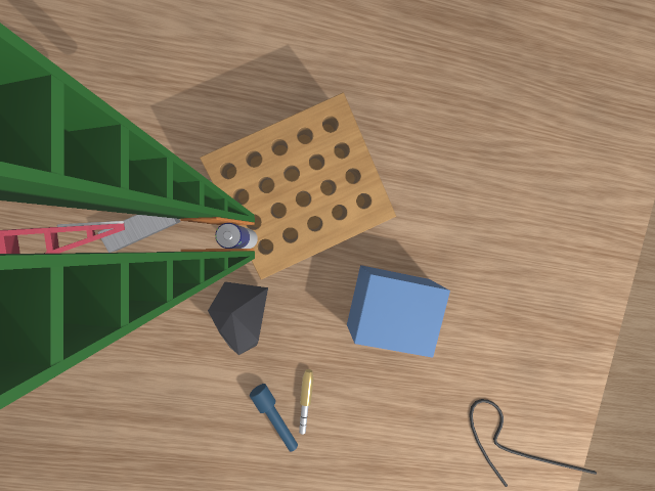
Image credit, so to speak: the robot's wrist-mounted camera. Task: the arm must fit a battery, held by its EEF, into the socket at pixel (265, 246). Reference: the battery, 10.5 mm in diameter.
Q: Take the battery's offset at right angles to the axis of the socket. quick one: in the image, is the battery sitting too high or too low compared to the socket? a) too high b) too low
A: a

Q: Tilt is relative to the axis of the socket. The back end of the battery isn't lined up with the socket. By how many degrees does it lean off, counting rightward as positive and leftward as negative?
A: -2°

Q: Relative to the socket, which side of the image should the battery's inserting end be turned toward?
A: Left

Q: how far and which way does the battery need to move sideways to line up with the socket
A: 1.9 mm right

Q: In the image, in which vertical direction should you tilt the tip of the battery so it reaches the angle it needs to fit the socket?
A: Up

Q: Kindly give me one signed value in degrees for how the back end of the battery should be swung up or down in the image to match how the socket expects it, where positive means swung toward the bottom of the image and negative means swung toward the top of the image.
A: +7°
